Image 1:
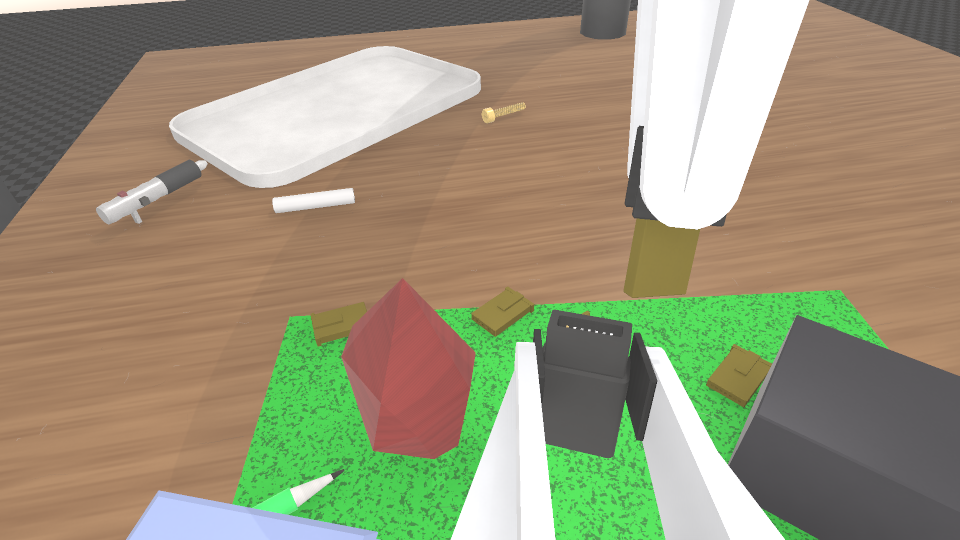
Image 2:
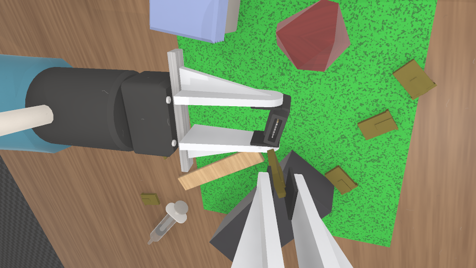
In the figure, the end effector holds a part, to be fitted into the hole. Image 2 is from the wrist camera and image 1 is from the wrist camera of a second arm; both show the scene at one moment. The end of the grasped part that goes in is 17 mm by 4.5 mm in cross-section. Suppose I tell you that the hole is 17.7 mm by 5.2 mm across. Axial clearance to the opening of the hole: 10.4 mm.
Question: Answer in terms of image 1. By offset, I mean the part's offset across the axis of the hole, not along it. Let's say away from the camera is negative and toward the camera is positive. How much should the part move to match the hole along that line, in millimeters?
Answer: +5.6 mm
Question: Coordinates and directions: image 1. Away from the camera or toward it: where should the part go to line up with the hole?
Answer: Toward it
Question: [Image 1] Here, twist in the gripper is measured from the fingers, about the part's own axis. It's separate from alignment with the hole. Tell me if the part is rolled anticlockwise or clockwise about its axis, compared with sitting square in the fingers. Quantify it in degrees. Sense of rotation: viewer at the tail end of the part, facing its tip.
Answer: 24° anticlockwise
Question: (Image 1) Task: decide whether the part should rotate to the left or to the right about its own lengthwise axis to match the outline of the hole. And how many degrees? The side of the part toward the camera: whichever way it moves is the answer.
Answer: 34° left
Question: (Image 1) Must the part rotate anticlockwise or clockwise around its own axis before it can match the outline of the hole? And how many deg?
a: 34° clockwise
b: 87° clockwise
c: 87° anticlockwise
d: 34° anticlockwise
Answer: a
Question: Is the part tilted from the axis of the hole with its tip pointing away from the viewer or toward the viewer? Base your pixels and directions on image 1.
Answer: toward
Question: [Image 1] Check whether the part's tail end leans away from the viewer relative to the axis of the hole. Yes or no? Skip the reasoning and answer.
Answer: yes
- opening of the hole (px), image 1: (589, 325)
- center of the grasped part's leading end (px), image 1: (654, 293)
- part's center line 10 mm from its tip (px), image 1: (661, 257)
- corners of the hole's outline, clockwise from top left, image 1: (559, 315), (623, 326), (622, 337), (556, 325)
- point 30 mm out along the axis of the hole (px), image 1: (604, 227)
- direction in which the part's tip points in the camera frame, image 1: [-0.07, 0.94, 0.34]
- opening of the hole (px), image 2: (274, 130)
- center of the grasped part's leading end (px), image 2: (274, 159)
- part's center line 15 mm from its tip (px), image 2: (276, 173)
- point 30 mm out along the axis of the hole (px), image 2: (270, 153)
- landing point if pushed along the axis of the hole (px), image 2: (275, 151)
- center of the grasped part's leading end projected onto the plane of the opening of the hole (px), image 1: (647, 325)
